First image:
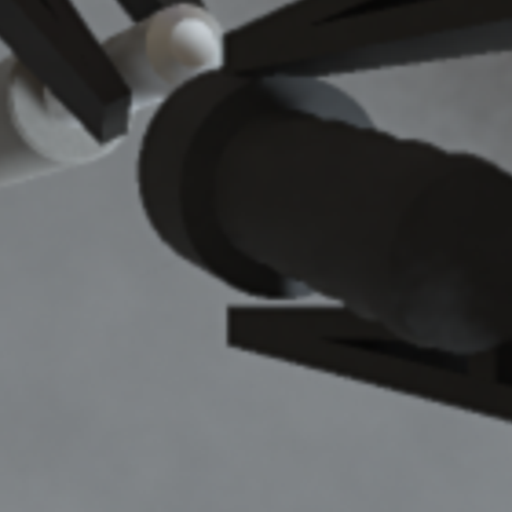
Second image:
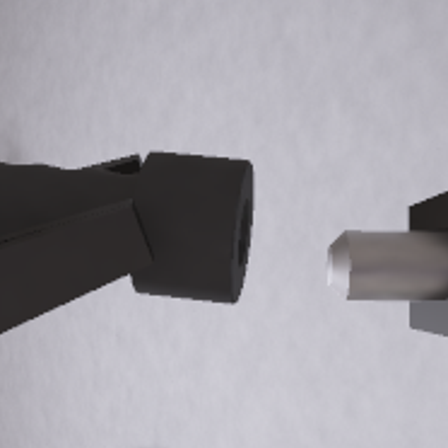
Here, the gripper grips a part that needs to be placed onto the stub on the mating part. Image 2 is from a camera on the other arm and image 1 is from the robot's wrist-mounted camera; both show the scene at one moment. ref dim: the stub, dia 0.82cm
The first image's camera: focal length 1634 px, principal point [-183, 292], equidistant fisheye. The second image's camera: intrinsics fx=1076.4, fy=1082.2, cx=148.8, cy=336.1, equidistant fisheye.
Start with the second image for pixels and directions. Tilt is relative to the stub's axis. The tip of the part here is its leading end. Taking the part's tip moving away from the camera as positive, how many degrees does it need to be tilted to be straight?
10°

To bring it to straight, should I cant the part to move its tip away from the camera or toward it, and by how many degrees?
Tip away from the camera, 10°

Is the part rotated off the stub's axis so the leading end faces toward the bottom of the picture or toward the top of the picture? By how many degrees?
down, 6°

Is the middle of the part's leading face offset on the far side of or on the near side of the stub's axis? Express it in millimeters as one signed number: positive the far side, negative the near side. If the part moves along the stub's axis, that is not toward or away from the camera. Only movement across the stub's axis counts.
+11.9

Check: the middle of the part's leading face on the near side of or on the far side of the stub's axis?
far side

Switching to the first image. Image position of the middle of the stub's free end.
[192, 43]

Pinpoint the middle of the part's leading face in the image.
[236, 169]

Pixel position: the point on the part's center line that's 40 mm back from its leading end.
[434, 245]

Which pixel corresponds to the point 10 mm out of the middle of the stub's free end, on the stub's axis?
[231, 26]

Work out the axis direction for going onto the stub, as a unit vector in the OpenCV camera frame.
[-0.12, 0.00, 0.99]

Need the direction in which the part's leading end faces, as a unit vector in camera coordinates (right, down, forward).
[-0.08, -0.19, 0.98]

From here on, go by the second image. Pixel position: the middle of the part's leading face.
[243, 232]

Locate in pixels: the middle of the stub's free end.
[329, 265]

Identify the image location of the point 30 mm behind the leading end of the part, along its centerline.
[19, 209]

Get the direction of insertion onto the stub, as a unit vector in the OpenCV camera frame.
[1.00, 0.00, -0.03]

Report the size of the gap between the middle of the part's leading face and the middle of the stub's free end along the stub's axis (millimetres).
9.3 mm

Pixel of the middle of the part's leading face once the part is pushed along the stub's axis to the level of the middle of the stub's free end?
[316, 232]

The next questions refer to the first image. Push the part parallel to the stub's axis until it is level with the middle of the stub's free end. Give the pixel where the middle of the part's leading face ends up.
[199, 176]
